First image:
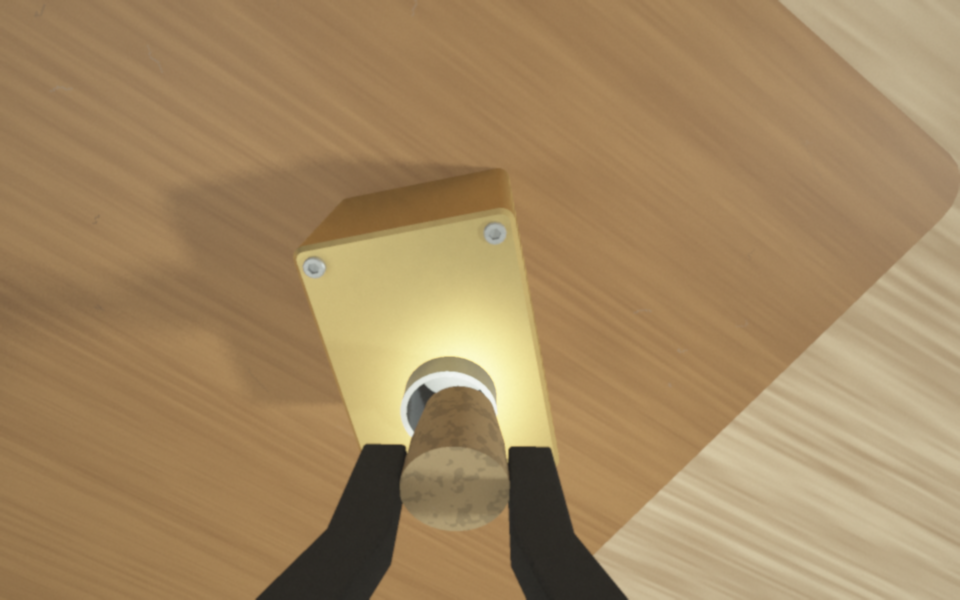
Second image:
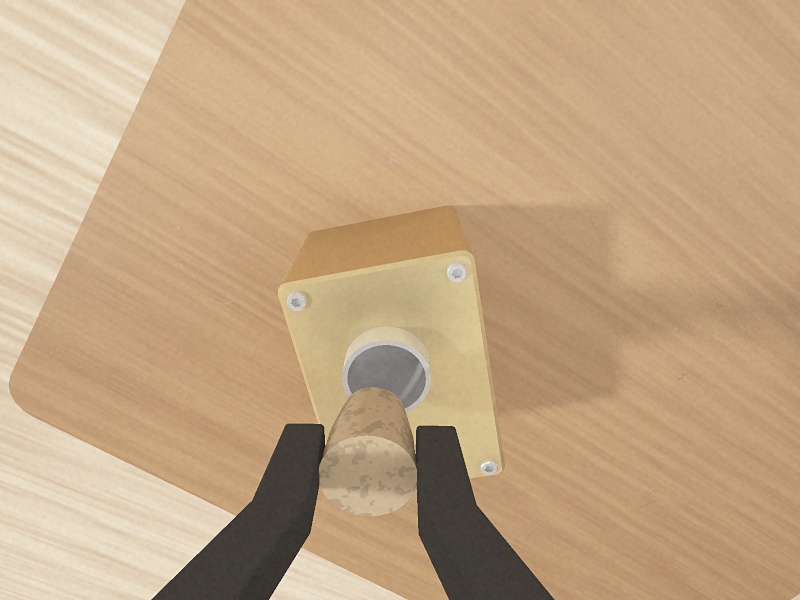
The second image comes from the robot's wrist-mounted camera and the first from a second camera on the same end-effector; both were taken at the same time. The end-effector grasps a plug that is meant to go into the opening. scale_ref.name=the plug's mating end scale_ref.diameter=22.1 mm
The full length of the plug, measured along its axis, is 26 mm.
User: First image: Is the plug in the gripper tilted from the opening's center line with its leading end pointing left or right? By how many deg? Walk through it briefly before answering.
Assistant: Leading end at [459, 415]
20 mm back along its center line: [456, 470]
If it were straight, that would be at [455, 467]
The difference has a component of 1.1 px right
At about 4.56 px/mm, that's 1.1 / 4.56 = 0.2 mm
Its back end leans asin(0.2 / 20) = 1° that way, so its leading end points left
=> Left, 1°

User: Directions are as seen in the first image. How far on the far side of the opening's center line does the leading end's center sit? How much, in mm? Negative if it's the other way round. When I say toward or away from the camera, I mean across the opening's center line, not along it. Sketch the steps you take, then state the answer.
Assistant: The first image: leading end at [459, 415], opening at [448, 413]
The second image: leading end at [373, 414], opening at [386, 379]
Let g be the gap along the axis, d the offset away from the first image's camera, and s the offset to the right in the first image
s ≈ 2.8 mm
In the first image it looks 0.1 mm out along the axis: 0.56 g + 0.83 d - 0.01 s = 0.1
In the second image it looks 9.9 mm out along the axis: 0.53 g - 0.84 d - 0.05 s = 9.9
Solving: g = 9.3 mm, d = -6.1 mm
=> -6.1

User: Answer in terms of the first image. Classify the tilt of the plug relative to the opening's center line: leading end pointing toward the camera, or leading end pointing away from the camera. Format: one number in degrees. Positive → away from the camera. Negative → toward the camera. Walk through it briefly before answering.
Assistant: If it were straight, the plug would be seen about 34° from end-on
It's seen about 37° from end-on
Its back end leans 37 - 34 = 3° away from the camera, so its leading end points toward the camera
=> -3
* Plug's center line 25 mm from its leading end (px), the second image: [368, 474]
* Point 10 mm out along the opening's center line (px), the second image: [385, 399]
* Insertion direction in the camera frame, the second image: [0.01, -0.41, 0.91]
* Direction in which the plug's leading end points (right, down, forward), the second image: [0.02, -0.37, 0.93]
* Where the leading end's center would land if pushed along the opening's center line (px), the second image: [375, 396]
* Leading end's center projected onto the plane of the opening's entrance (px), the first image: [461, 395]

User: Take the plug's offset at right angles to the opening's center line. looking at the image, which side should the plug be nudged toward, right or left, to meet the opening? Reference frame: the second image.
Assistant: right

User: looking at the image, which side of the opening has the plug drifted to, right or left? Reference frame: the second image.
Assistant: left

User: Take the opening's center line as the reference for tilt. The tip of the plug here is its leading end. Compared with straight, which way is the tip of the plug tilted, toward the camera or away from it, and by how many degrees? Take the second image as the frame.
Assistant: Away from the camera, 2°

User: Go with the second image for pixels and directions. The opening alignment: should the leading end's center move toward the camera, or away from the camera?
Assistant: Toward

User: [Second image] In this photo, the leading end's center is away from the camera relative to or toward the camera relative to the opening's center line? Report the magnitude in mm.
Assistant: Away, 6.0 mm
